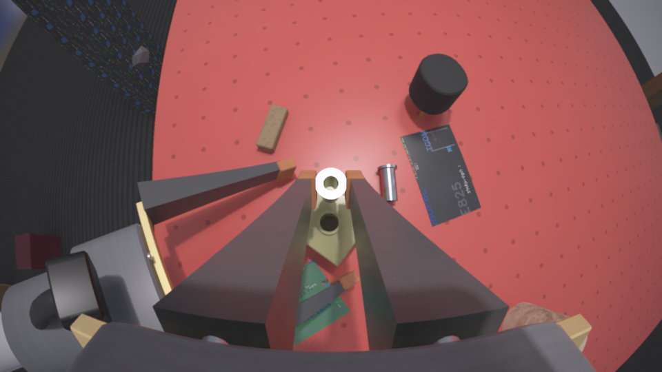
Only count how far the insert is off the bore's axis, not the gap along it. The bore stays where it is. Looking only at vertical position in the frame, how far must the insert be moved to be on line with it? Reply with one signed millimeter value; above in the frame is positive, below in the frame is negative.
-17 mm
